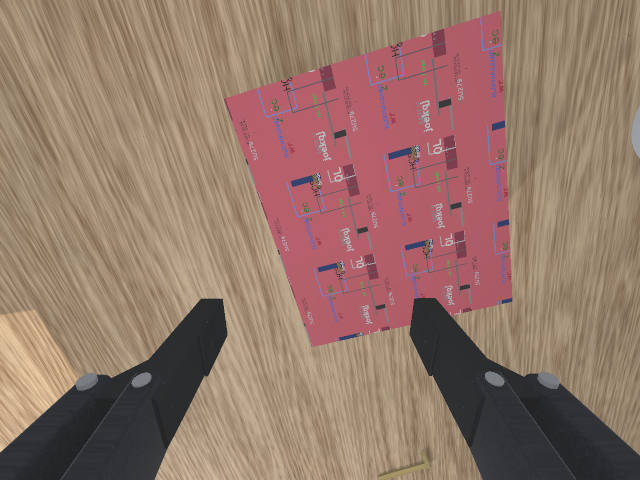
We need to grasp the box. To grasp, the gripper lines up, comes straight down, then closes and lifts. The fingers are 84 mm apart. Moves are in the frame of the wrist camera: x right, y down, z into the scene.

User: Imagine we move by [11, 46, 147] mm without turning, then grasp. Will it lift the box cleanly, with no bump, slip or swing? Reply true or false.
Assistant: false

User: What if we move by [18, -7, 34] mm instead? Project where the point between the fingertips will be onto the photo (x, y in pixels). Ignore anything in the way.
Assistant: [349, 287]
